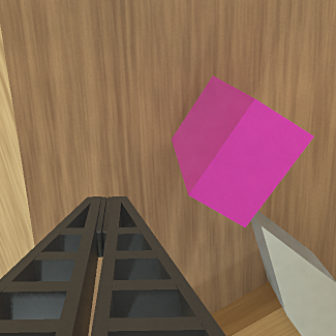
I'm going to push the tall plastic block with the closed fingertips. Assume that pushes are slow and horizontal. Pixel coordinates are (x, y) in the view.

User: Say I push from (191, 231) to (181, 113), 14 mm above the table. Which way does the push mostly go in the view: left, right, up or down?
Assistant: up

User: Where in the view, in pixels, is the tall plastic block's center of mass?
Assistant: (226, 138)

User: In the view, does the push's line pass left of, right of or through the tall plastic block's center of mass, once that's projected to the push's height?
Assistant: Left of it

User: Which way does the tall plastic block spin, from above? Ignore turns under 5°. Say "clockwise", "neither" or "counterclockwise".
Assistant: clockwise
